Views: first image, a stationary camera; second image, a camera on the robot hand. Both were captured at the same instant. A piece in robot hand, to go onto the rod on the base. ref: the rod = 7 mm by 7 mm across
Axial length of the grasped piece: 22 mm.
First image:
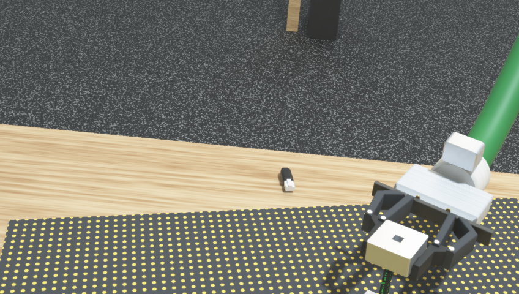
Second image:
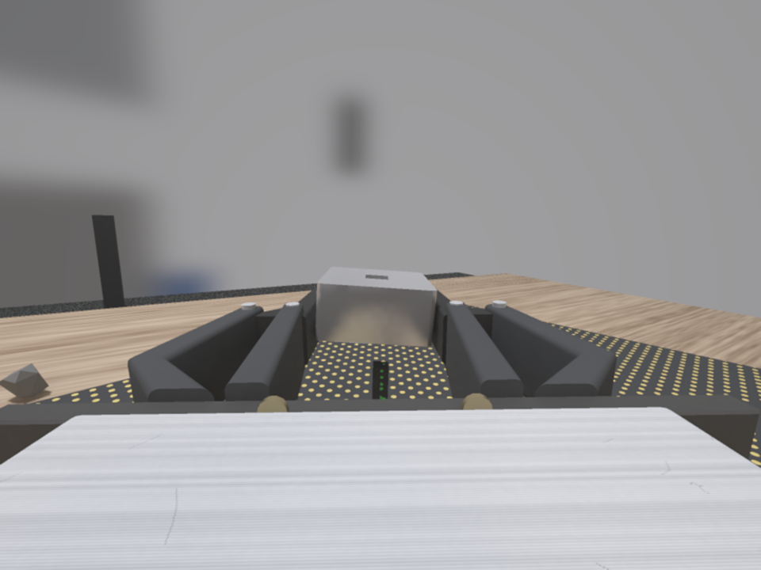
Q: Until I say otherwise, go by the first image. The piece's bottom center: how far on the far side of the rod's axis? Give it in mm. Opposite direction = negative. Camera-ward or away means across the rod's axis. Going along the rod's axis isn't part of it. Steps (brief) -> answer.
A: The first image: bottom at (395, 256), rod at (388, 270)
The second image: bottom at (373, 326), rod at (380, 364)
Let g be the gap along the axis, d the offset away from the first image's camera, and s the offset to the right in the first image
s ≈ 3.5 mm
In the first image it looks 13.6 mm out along the axis: 0.78 g + 0.63 d = 13.6
In the second image it looks 16.1 mm out along the axis: 0.91 g - 0.39 d - 0.14 s = 16.1
Solving: g = 18.0 mm, d = -0.6 mm
So: -0.6
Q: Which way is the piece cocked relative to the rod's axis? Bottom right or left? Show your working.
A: Bottom at (395, 256)
20 mm back along its center line: (397, 240)
If it were straight, that would be at (398, 240)
The difference has a component of 0.9 px left
At about 1.09 px/mm, that's 0.9 / 1.09 = 0.8 mm
Its top leans asin(0.8 / 20) = 2° that way, so its bottom points right
So: right
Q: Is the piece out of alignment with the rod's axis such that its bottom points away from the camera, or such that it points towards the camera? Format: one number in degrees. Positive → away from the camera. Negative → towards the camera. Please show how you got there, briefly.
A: If it were straight, the piece would be seen about 52° from end-on
It's seen about 53° from end-on
Its top leans 53 - 52 = 1° away from the camera, so its bottom points towards the camera
So: -1
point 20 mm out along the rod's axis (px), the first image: (391, 254)
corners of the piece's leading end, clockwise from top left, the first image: (384, 237), (425, 253), (407, 277), (364, 260)
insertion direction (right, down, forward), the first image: [-0.07, 0.86, 0.51]
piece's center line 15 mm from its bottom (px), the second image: (375, 292)
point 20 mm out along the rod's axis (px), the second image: (381, 321)
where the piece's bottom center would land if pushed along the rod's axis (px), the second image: (372, 364)
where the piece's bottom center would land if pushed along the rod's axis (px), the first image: (392, 271)
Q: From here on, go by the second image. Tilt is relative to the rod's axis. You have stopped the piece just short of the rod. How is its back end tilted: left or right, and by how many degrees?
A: Right, 3°
